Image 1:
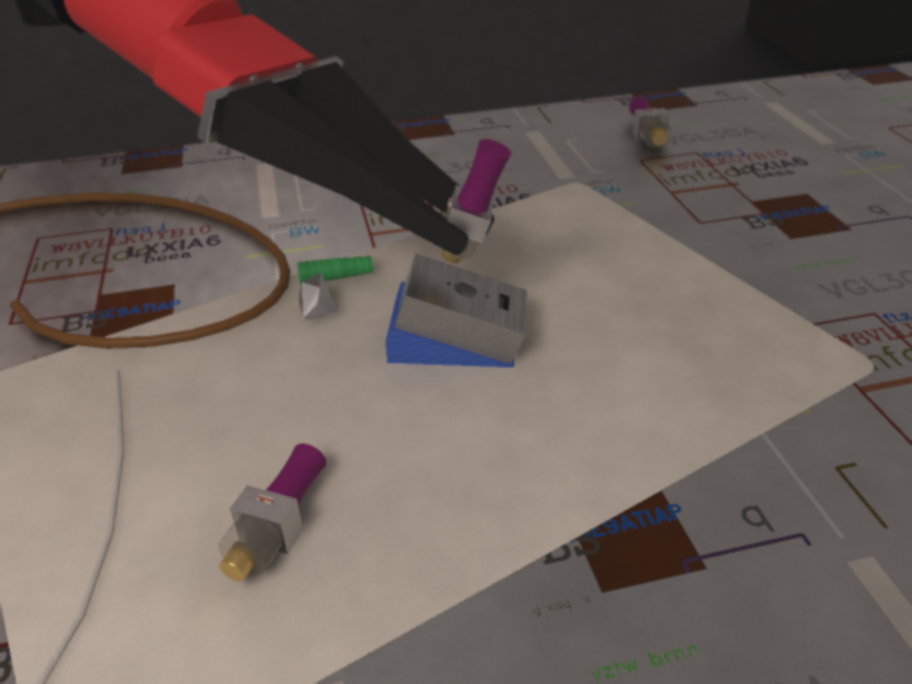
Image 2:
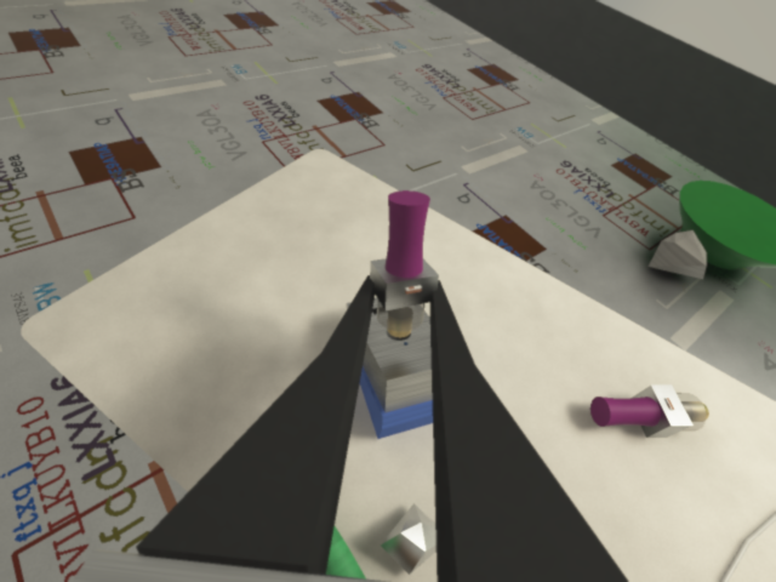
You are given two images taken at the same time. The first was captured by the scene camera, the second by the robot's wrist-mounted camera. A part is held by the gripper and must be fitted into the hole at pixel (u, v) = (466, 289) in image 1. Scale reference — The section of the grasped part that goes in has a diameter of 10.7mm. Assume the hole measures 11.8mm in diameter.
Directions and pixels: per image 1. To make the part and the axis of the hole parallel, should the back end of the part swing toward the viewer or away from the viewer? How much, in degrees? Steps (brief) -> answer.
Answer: Tip at [451, 257]
50 mm back along its center line: [487, 167]
If it were straight, that would be at [487, 167]
The difference has a component of 0.0 px toward the viewer
At about 1.0 px/mm, that's 0.0 / 1.0 = 0.0 mm
Its back end leans asin(0.0 / 50) = 0° that way
=> 0°
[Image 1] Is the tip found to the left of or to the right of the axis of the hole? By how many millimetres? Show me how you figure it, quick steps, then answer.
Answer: Tip at [451, 257], hole at [466, 289]
Gap along the axis ≈ 11.8 mm
Pushed straight in, it lands at [443, 275]
Its miss has a component of 25.8 px to the left
Scale that way ≈ 2.05 px/mm
Offset = 25.8 / 2.05 = 12.6 mm
=> 12.6 mm left
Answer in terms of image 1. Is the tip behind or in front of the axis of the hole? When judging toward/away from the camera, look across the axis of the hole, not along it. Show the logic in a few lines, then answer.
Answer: Image 1: tip at [451, 257], hole at [466, 289]
Image 2: tip at [399, 330], hole at [398, 332]
Let g be the gap along the axis, d the offset away from image 1's camera, and s the offset to the right in image 1
s ≈ -12.6 mm
In image 1 it looks 11.6 mm out along the axis: 0.83 g + 0.56 d + 0.01 s = 11.6
In image 2 it looks 0.3 mm across the axis (right is positive): -0.96 d - 0.29 s = 0.3
Solving: g = 11.8 mm, d = 3.5 mm
=> Behind
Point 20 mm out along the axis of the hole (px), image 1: [479, 257]
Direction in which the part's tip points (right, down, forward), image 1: [-0.32, 0.72, 0.62]
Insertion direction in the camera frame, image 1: [-0.32, 0.72, 0.62]
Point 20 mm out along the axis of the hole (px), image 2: [401, 298]
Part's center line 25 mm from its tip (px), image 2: [402, 281]
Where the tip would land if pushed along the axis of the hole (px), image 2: [397, 350]
